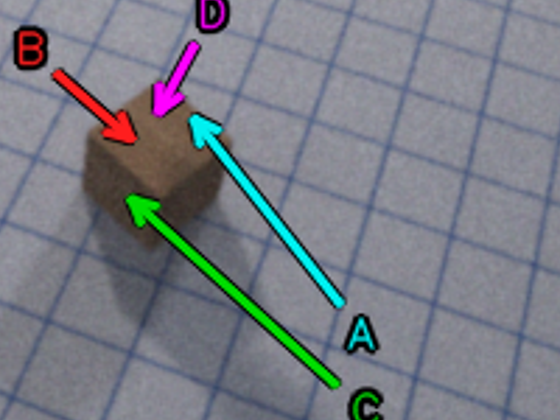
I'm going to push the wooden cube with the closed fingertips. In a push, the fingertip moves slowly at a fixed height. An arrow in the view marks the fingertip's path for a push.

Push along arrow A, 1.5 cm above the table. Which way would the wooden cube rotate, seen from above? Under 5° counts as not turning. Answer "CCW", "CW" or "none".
CCW
